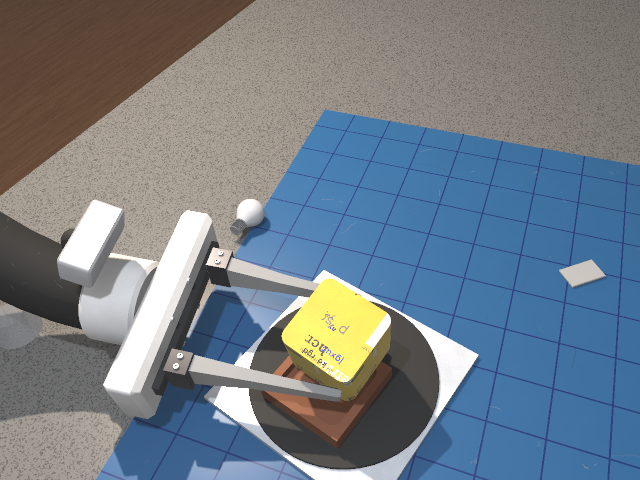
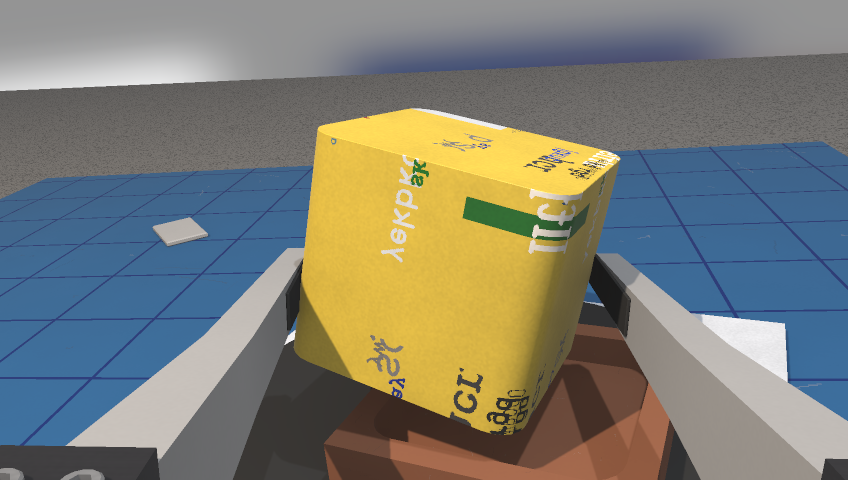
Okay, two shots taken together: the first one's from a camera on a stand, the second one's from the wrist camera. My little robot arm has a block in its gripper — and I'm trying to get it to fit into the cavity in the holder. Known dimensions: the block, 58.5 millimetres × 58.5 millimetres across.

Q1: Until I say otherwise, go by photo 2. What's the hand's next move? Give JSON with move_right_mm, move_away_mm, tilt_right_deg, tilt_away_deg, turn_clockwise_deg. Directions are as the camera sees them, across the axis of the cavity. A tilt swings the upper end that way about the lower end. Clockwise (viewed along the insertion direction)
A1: {"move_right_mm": 19.5, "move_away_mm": -6.7, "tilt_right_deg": -14, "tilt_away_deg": -2, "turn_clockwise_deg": 0}

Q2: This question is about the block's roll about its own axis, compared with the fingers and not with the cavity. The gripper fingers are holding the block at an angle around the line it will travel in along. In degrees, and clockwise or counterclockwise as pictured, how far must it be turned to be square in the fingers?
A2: 24 degrees, counterclockwise

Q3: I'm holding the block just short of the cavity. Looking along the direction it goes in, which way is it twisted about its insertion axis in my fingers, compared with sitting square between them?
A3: Clockwise

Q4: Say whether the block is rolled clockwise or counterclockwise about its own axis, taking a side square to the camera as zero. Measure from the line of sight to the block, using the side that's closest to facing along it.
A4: clockwise
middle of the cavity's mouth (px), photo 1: [326, 377]
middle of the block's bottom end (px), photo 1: [340, 352]
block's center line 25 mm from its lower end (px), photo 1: [338, 341]
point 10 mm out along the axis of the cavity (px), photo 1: [326, 371]
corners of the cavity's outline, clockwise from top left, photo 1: [319, 332], [380, 369], [334, 429], [272, 386]
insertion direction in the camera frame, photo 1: [0.05, 0.66, 0.75]
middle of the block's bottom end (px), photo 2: [441, 345]
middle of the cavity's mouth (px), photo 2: [520, 385]
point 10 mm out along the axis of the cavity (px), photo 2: [519, 350]
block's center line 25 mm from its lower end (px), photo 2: [458, 255]
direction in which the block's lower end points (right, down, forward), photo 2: [-0.16, 0.93, 0.34]
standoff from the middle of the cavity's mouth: 0.90 cm
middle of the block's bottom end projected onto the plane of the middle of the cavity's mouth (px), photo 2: [444, 375]
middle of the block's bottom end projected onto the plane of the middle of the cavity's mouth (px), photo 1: [341, 358]
